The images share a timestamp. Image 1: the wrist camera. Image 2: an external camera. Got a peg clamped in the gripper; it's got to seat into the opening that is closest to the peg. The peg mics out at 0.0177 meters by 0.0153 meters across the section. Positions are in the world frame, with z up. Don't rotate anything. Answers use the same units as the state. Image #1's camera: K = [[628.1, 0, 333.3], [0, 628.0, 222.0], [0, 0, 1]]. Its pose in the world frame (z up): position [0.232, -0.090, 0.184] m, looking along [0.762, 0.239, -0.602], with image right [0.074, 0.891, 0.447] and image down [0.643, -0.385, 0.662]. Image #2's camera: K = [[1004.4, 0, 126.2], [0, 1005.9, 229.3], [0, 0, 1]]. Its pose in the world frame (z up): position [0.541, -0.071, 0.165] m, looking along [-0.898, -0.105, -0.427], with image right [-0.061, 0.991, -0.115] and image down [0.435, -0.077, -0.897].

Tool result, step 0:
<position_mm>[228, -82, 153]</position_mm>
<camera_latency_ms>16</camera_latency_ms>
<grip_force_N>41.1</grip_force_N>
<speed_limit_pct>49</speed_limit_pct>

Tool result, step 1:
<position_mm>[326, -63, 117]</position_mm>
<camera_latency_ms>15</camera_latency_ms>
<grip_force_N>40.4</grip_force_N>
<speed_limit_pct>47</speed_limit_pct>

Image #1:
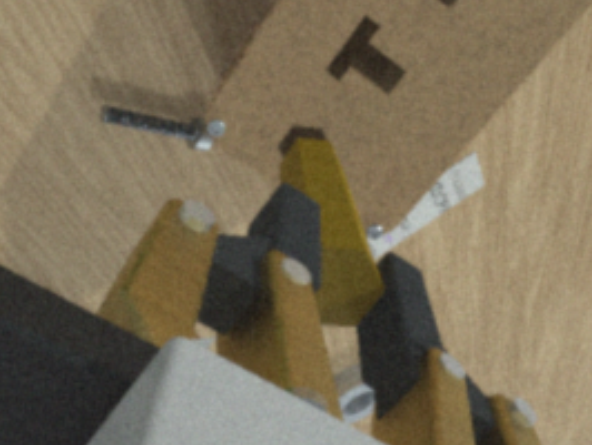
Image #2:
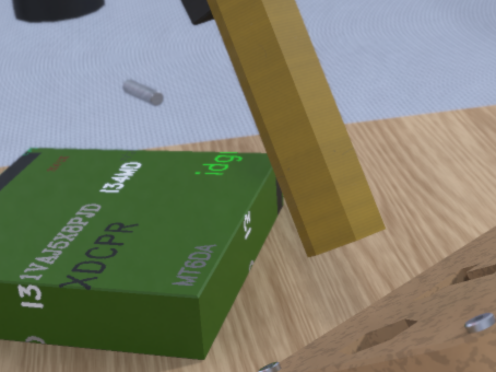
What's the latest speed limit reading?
47%
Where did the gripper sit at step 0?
[228, -82, 153]
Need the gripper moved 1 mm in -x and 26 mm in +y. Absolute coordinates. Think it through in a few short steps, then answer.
Now at [326, -63, 117]
Move by [-1, 26, 0]
x: 326 - 1 = 325
y: -63 + 26 = -37
z: 117 + 0 = 117
Answer: [325, -37, 117]
